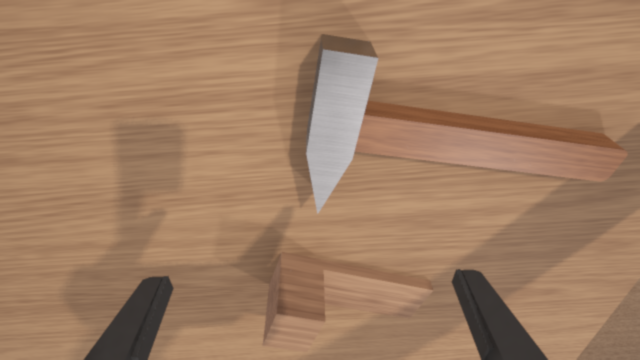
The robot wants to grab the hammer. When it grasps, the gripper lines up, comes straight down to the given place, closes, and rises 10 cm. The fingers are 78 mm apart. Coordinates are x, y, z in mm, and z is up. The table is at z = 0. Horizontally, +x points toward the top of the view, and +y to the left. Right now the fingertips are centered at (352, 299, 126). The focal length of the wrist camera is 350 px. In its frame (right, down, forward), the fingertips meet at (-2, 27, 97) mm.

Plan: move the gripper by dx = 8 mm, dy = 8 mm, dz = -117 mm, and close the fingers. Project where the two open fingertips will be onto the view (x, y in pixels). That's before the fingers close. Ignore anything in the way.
(223, 86) and (370, 84)

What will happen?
It's held firmly, and lifts cleanly.
